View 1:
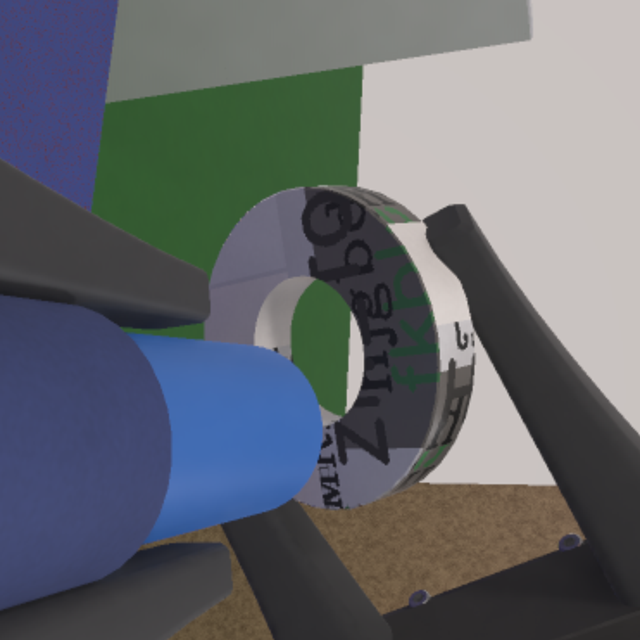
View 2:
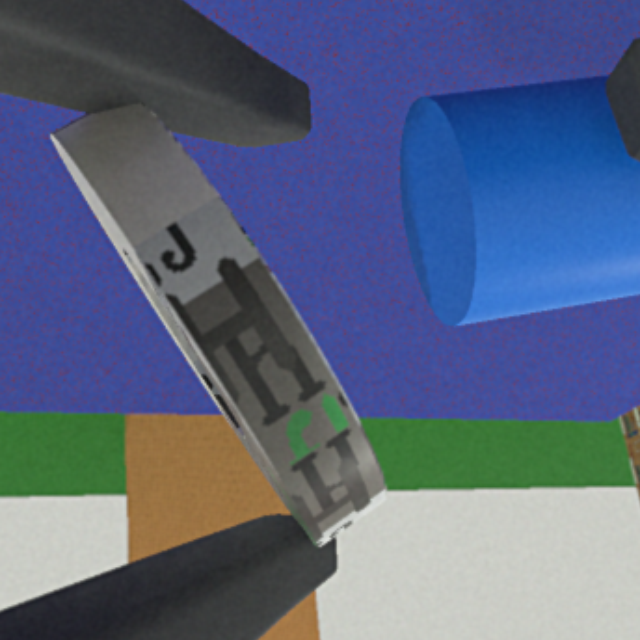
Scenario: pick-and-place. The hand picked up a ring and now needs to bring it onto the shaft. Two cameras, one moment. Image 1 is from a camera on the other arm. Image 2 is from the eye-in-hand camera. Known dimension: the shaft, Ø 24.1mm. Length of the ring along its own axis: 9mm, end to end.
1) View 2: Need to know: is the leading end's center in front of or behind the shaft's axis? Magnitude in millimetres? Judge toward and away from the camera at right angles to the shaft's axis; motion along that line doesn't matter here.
Behind, 9.8 mm

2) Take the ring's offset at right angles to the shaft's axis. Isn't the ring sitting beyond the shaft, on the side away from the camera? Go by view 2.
Yes

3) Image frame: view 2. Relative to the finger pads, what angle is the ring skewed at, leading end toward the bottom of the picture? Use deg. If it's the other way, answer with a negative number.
-29

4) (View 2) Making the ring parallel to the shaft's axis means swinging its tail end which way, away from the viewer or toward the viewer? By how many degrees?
Away, 1 deg

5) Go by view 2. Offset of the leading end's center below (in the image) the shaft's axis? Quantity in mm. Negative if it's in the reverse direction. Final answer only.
6.5

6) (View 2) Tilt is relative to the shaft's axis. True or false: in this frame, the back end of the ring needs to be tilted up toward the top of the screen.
True
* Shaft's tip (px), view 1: (244, 429)
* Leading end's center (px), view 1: (305, 352)
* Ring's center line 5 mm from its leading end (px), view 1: (327, 348)
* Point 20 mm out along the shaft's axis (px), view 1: (300, 424)
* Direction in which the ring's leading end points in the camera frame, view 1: [-0.75, 0.16, -0.65]
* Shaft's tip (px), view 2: (434, 212)
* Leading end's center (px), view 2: (251, 301)
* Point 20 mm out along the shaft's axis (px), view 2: (245, 240)
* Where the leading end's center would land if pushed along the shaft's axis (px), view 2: (417, 275)
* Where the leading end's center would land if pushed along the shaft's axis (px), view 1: (252, 347)
